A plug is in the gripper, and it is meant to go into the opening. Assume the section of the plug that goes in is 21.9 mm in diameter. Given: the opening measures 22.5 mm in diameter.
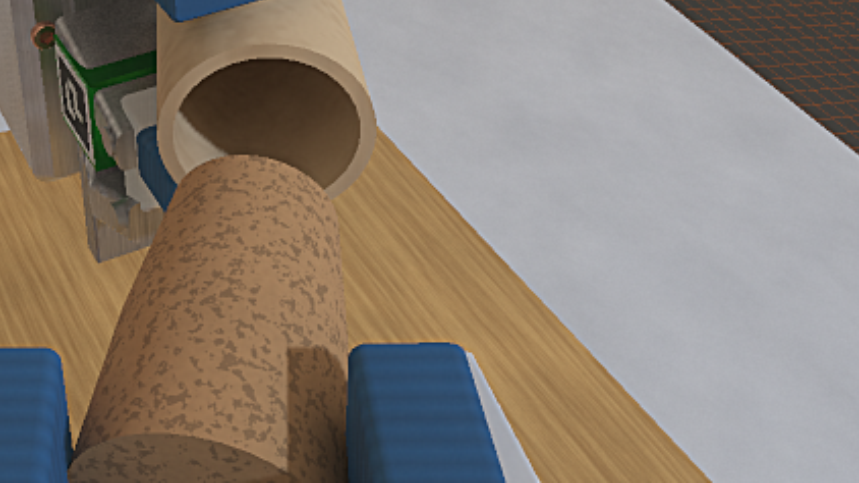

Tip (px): (254,219)
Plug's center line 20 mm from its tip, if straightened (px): (271,371)
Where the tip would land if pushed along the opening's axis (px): (243,128)

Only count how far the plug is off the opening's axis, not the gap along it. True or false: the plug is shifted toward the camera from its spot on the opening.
True

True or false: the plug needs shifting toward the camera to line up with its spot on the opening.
False
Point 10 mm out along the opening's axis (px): (273,191)
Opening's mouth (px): (265,135)
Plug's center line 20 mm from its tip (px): (227,373)

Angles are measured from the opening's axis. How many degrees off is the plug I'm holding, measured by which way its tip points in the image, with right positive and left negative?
12°

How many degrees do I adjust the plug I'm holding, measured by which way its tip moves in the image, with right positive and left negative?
-12°
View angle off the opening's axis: 38 degrees
